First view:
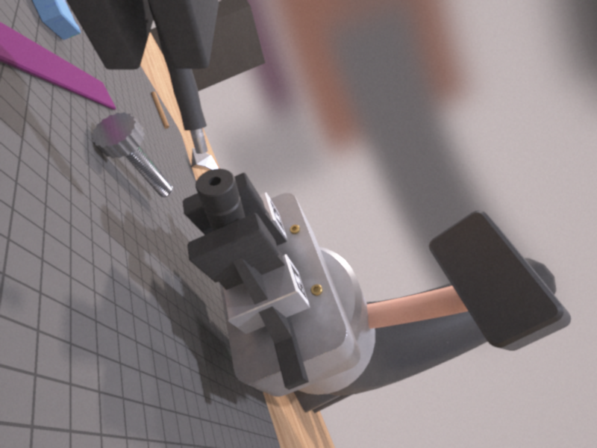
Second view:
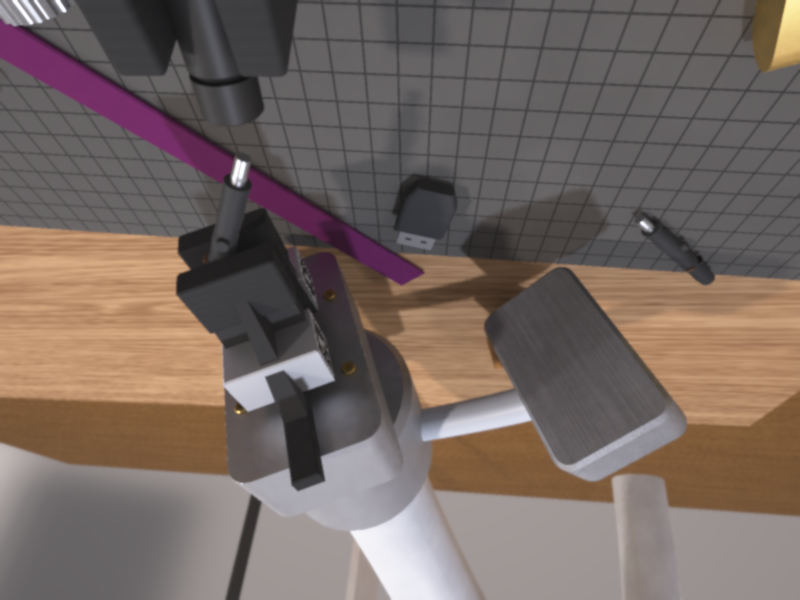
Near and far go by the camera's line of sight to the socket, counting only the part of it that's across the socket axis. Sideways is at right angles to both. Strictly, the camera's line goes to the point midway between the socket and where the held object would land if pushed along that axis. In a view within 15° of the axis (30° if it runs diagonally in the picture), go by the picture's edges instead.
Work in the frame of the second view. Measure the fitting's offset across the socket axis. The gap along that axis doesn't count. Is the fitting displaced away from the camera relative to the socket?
Yes
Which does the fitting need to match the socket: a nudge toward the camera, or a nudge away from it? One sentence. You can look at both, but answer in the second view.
It needs a nudge toward the camera.
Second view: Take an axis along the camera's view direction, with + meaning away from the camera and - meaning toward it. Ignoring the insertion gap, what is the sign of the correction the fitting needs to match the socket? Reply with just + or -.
-
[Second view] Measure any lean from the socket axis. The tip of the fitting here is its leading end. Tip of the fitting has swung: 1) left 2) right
2
